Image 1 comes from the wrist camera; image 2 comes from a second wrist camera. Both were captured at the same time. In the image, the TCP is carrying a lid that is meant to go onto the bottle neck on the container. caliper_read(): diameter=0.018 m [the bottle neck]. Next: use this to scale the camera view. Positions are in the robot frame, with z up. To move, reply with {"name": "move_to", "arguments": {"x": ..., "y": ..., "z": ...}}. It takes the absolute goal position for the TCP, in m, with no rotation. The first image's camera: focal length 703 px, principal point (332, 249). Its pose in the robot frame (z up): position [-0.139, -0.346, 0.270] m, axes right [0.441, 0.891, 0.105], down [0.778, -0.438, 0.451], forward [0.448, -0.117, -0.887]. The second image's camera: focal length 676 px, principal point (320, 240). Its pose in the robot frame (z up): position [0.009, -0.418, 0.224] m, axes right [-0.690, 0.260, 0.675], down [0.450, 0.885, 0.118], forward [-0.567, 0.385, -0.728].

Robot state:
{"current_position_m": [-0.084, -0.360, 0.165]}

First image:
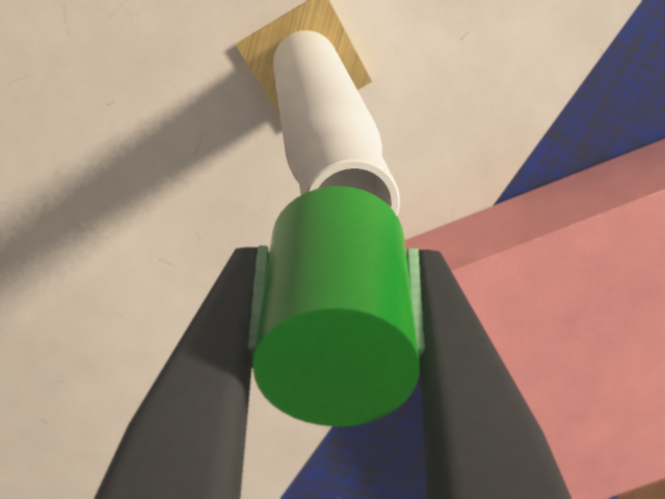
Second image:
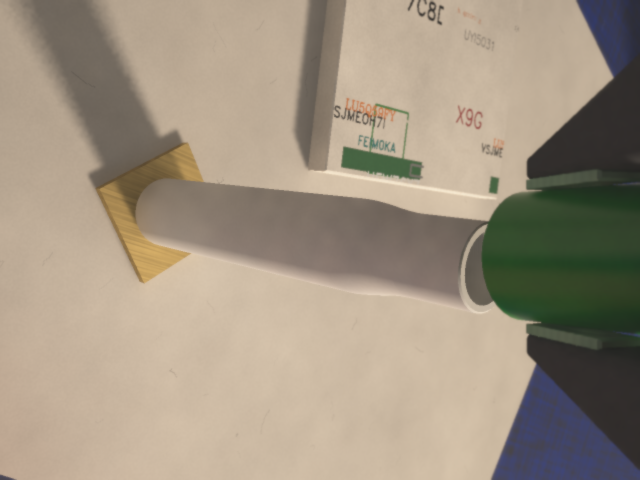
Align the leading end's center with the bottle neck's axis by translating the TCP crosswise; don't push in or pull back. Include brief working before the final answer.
Now at [-0.084, -0.360, 0.165]
Move by [-0.001, 0.005, 0.000]
x: -0.084 - 0.001 = -0.085
y: -0.360 + 0.005 = -0.355
z: 0.165 + 0.000 = 0.165
So: {"name": "move_to", "arguments": {"x": -0.085, "y": -0.355, "z": 0.165}}

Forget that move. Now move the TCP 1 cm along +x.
{"name": "move_to", "arguments": {"x": -0.074, "y": -0.360, "z": 0.165}}
